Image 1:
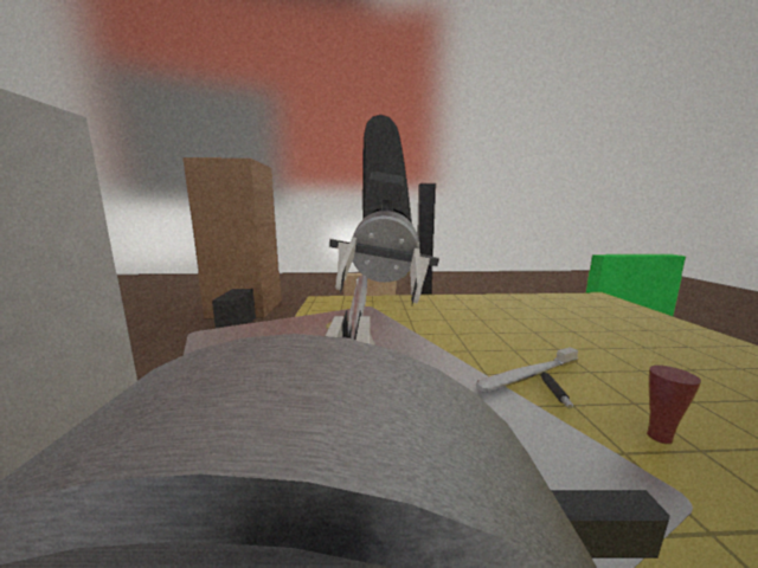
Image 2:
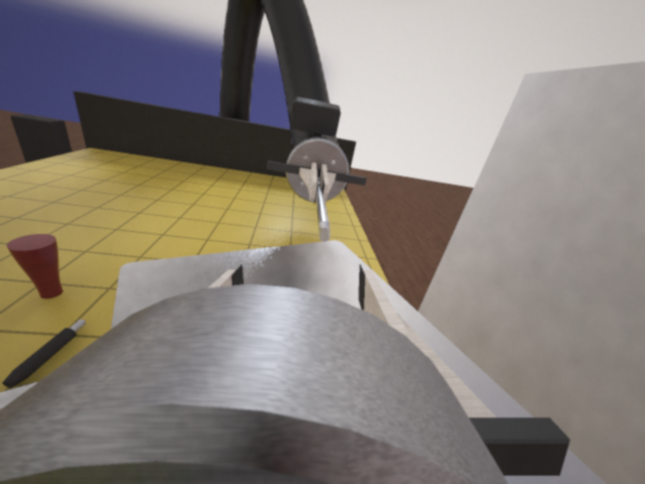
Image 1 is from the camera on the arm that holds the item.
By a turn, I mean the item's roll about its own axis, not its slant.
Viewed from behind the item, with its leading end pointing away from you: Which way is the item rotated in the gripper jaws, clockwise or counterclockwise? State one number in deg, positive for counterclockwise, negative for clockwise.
-14
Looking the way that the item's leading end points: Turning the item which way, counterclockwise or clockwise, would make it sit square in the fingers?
counterclockwise
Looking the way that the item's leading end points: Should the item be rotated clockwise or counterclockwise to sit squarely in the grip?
counterclockwise
